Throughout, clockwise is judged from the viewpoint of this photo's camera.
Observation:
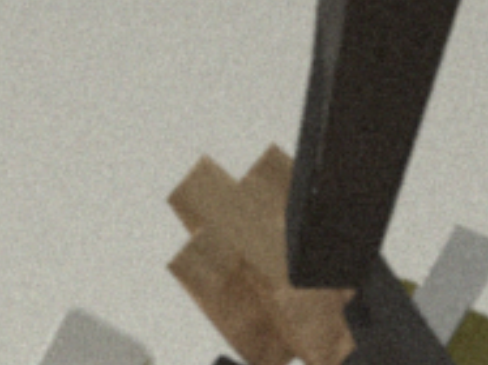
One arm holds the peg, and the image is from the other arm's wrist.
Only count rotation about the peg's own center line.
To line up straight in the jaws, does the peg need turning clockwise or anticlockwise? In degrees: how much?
13.6 degrees anticlockwise

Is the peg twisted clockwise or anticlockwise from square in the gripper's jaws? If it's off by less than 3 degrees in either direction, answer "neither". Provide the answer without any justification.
Clockwise
